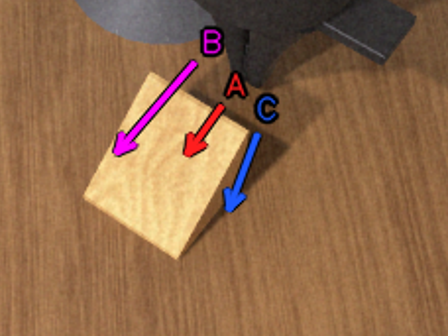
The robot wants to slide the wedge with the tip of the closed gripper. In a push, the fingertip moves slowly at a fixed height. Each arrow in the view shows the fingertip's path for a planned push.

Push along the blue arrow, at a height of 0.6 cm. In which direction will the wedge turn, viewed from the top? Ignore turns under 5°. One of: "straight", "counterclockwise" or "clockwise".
clockwise
